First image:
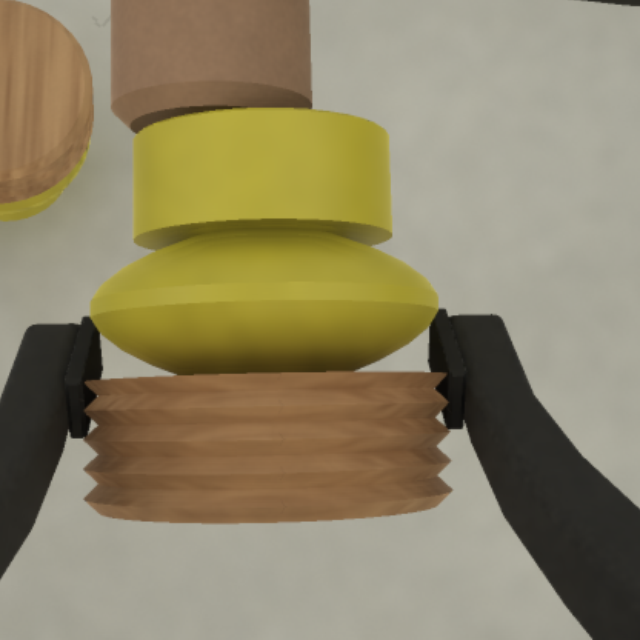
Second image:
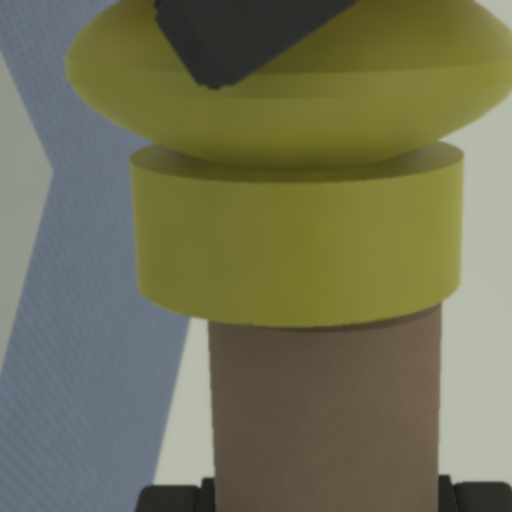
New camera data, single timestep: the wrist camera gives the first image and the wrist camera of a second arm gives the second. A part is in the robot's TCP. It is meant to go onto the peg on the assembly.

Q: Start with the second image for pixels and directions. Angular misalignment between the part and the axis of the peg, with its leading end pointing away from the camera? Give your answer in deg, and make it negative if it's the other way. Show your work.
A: If it were straight, the part would be seen about 75° from end-on
It's seen about 75° from end-on
Its back end leans 75 - 75 = 0°
=> 0
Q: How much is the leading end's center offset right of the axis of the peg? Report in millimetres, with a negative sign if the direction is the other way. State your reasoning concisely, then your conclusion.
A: Leading end at (299, 281), peg at (324, 277)
Gap along the axis ≈ 1.0 mm
Pushed straight on, it lands at (299, 292)
Its miss has a component of 24.6 px left
Scale that way ≈ 11.08 px/mm
Offset = 24.6 / 11.08 = 2.2 mm
=> -2.2
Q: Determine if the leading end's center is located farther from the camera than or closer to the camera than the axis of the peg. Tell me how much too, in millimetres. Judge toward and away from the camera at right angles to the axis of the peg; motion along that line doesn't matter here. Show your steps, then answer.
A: The second image: leading end at (299, 281), peg at (324, 277)
The first image: leading end at (261, 139), peg at (212, 127)
Let g be the gap along the axis, d the offset away from the second image's camera, and s the offset to the right in the second image
s ≈ -2.2 mm
In the second image it looks -0.4 mm out along the axis: 0.97 g + 0.25 d = -0.4
In the first image it looks 5.4 mm across the axis (right is positive): -1.0 d - 0.03 s = 5.4
Solving: g = 1.0 mm, d = -5.3 mm
=> closer, 5.3 mm
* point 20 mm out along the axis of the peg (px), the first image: (215, 310)
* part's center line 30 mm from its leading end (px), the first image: (266, 413)
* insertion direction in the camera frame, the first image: [-0.02, -0.99, 0.13]
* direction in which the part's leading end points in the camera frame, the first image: [-0.02, -0.99, 0.13]
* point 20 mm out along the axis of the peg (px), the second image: (322, 51)
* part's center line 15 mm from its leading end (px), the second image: (296, 107)
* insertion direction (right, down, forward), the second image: [0.01, 0.93, 0.36]
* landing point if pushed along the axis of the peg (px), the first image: (260, 131)
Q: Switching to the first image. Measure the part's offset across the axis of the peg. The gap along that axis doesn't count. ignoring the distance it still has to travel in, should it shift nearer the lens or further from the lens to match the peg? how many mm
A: nearer the lens, 2.2 mm
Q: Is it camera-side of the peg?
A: No.
